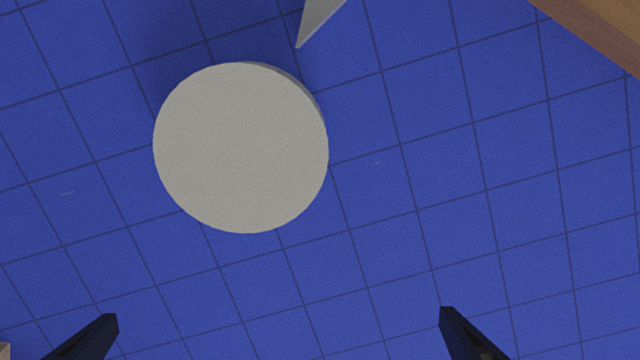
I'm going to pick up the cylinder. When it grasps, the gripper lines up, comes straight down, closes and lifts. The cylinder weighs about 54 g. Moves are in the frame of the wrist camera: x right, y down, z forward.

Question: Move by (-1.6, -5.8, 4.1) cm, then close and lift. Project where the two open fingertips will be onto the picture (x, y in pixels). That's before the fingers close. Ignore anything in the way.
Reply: (130, 120) and (362, 117)

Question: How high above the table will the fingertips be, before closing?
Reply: 1.2 cm

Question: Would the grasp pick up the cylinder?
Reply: Yes
